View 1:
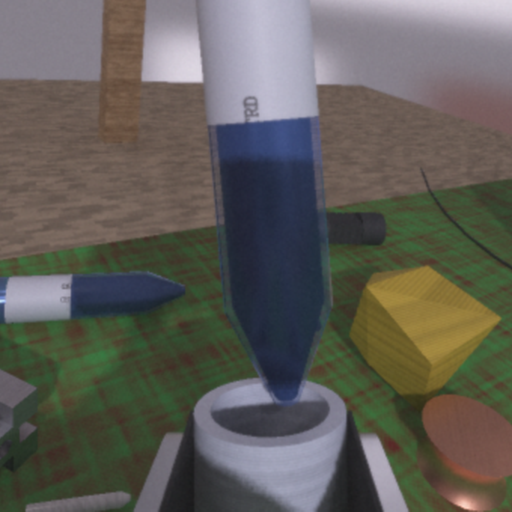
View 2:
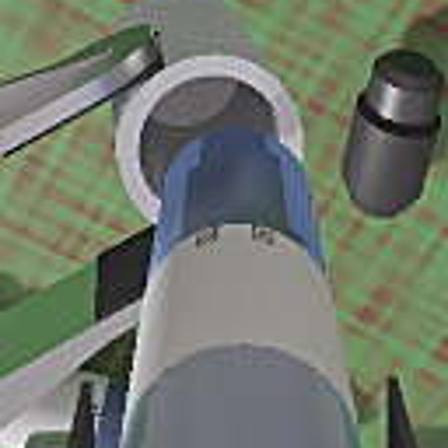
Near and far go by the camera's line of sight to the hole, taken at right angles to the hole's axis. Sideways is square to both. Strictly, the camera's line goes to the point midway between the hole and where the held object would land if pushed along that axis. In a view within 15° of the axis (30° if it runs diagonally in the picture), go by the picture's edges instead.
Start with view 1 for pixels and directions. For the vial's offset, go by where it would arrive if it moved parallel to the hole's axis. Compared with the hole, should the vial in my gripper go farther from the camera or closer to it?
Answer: It should go closer to the camera.
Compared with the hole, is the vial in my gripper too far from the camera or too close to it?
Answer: It's too far from the camera.
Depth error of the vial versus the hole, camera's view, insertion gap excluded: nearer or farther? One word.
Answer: farther
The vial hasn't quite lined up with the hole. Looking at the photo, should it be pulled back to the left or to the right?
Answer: It should be pulled back to the left.
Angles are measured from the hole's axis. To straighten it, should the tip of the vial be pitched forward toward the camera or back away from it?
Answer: The tip should be pitched forward toward the camera.
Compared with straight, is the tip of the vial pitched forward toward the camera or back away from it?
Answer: The tip is pitched back away from the camera.
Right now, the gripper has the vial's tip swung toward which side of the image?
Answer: Right
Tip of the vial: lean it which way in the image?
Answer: Left
